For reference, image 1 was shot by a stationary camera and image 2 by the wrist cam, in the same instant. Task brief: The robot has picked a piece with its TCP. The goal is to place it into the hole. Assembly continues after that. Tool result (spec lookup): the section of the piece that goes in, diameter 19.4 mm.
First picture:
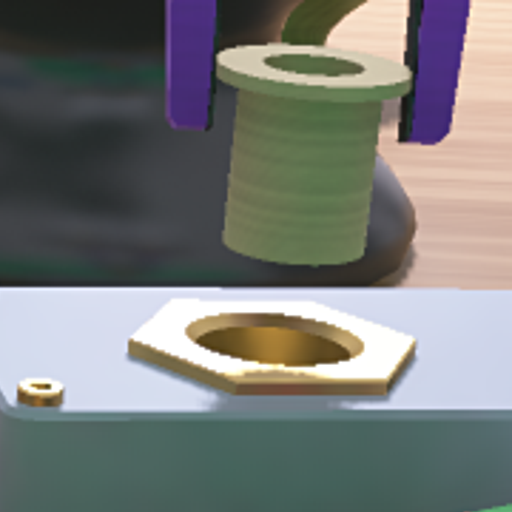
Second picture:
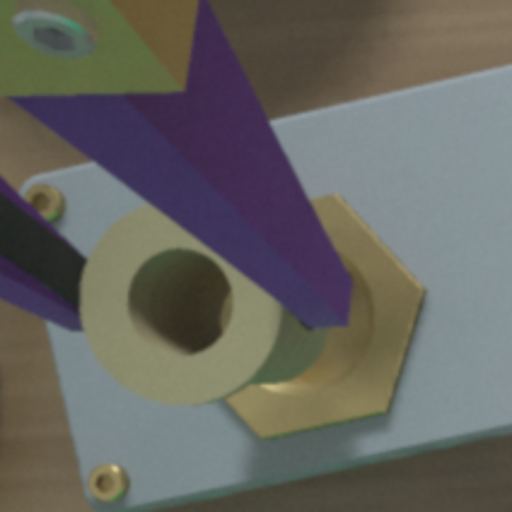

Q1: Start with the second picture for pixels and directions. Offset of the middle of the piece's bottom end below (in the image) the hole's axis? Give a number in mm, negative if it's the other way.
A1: 1.6
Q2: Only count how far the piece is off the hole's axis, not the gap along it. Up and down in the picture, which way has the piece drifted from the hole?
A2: Down
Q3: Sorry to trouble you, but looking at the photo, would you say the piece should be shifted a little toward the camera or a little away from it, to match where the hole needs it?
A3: away
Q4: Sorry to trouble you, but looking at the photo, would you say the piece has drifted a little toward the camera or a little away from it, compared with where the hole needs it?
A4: toward
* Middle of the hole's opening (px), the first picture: (274, 338)
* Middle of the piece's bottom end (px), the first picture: (293, 245)
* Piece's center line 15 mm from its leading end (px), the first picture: (305, 137)
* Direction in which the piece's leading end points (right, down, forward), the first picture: [-0.05, 0.91, 0.42]
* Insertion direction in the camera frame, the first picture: [-0.06, 0.91, 0.42]
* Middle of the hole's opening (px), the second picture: (297, 317)
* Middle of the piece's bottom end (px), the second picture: (266, 320)
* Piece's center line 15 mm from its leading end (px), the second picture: (217, 310)
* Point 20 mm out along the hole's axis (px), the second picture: (241, 303)
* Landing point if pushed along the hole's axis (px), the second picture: (303, 328)
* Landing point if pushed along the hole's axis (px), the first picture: (282, 342)
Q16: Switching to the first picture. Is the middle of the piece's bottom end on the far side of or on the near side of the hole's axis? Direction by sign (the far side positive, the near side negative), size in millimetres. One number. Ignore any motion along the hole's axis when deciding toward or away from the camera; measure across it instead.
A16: -1.7
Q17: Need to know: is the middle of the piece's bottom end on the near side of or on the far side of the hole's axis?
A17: Near side
